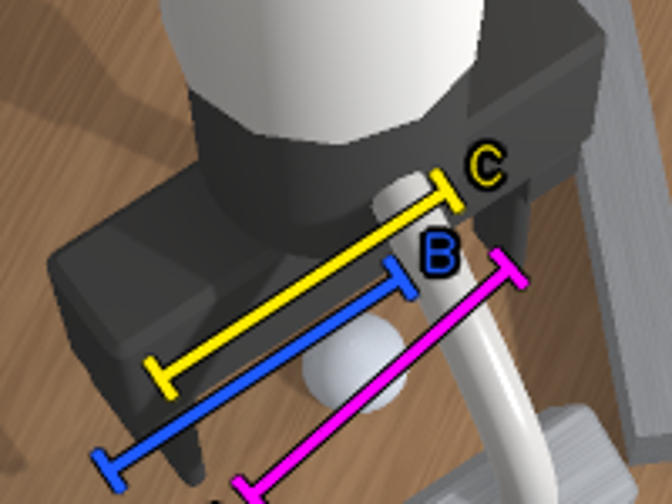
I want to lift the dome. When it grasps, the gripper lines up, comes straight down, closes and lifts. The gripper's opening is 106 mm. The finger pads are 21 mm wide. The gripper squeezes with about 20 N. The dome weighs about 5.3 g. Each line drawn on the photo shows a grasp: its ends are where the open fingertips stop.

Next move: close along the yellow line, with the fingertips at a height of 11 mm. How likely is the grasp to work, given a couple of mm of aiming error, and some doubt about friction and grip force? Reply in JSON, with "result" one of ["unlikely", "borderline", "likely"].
{"result": "unlikely"}
